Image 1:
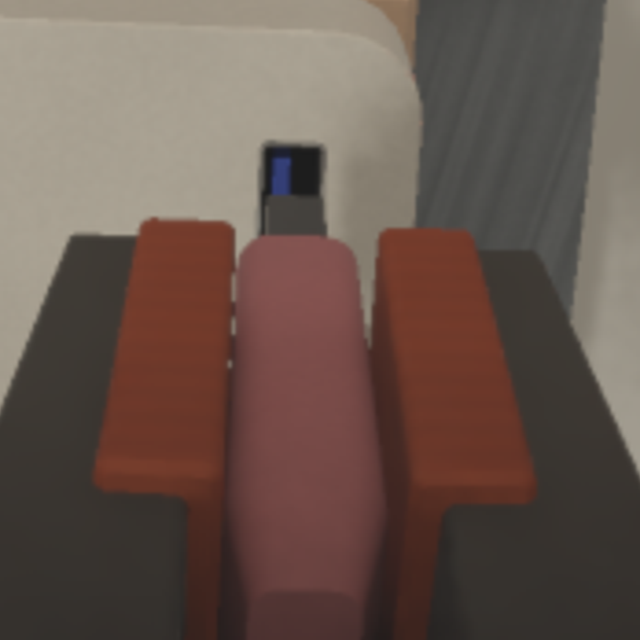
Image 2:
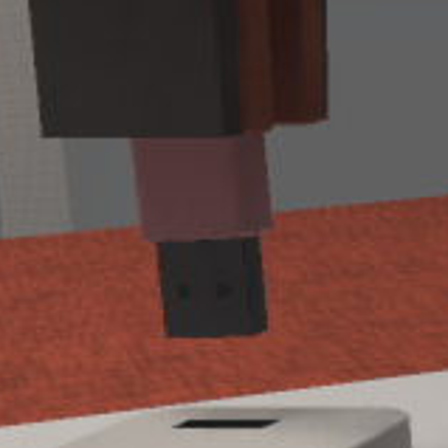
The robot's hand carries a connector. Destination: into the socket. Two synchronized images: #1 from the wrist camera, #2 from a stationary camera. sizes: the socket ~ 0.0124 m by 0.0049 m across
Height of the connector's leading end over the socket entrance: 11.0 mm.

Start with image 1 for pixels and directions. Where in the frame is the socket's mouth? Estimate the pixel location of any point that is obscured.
[290, 214]
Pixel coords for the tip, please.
[291, 266]
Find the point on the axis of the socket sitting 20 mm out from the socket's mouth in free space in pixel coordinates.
[293, 315]
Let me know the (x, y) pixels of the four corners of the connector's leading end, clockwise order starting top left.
[266, 193], [324, 195], [316, 336], [259, 333]
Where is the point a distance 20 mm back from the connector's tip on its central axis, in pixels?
[294, 383]
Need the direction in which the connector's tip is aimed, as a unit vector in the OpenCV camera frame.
[0.03, -0.24, 0.97]
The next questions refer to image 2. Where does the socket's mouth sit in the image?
[226, 423]
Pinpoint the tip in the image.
[217, 334]
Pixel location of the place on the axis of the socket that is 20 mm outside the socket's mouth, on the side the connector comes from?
[210, 261]
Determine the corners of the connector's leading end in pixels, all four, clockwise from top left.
[164, 339], [182, 332], [269, 330], [253, 337]
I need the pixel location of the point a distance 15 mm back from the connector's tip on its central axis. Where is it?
[204, 211]
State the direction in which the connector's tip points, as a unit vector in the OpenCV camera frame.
[0.08, 0.98, 0.19]
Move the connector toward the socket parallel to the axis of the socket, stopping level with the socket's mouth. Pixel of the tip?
[225, 423]
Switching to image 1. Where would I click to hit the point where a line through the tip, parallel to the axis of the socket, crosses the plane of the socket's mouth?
[290, 214]
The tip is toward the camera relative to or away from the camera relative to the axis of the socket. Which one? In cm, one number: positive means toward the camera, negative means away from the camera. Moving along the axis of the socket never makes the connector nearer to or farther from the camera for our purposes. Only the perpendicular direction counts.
0.00
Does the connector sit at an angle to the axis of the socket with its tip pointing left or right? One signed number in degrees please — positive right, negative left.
0.1
